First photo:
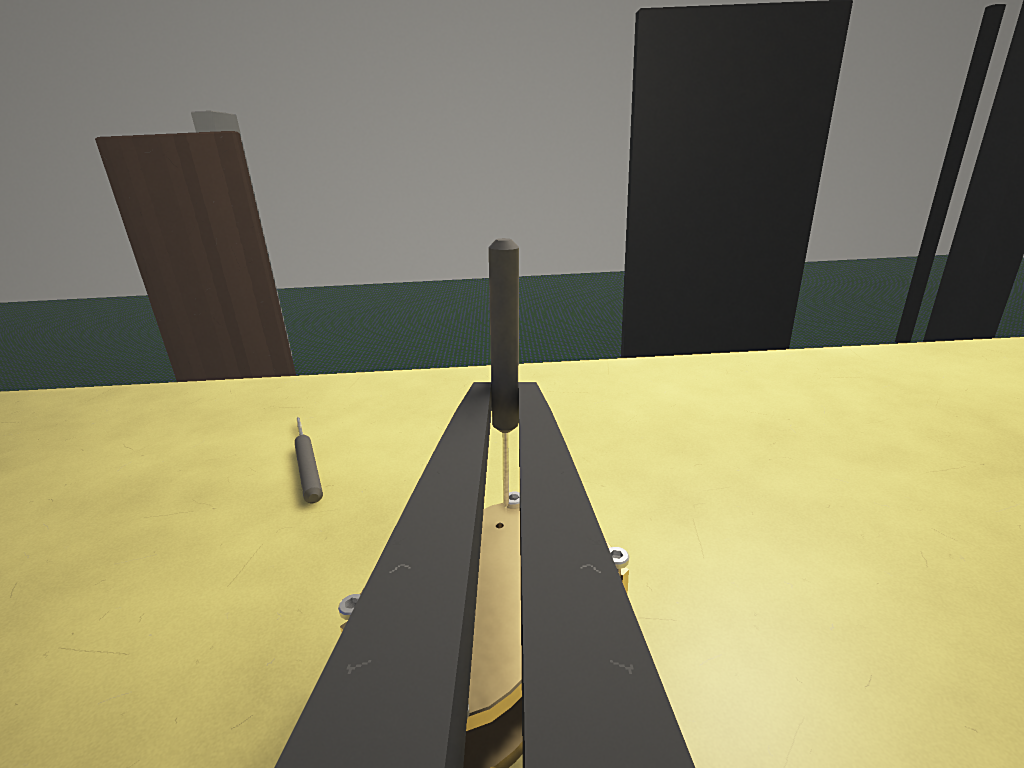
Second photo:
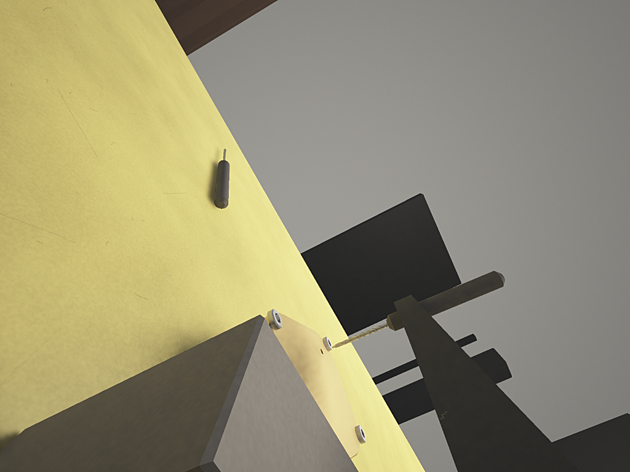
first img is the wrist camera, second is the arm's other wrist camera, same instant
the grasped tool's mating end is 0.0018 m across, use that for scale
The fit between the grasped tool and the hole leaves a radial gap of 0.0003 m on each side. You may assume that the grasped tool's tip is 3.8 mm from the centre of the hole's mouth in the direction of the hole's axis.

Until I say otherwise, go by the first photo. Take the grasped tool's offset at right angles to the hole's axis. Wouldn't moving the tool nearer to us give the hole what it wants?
Yes

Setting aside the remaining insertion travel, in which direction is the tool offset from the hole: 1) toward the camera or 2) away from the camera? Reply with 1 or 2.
2

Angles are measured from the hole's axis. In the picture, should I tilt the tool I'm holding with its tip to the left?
No

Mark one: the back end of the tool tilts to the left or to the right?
right
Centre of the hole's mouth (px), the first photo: (499, 525)
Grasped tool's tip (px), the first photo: (506, 508)
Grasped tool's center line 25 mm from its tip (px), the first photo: (505, 437)
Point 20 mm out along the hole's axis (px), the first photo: (495, 469)
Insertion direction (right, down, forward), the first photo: [0.04, 0.91, 0.41]
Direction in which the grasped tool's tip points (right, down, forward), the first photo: [0.00, 0.91, 0.41]
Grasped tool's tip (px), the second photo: (331, 347)
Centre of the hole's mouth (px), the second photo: (321, 351)
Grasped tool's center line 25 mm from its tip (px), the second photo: (382, 326)
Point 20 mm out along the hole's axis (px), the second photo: (362, 332)
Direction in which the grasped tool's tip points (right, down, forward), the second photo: [-0.90, 0.41, 0.11]
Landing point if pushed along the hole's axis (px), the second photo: (323, 351)
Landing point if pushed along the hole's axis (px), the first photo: (506, 519)
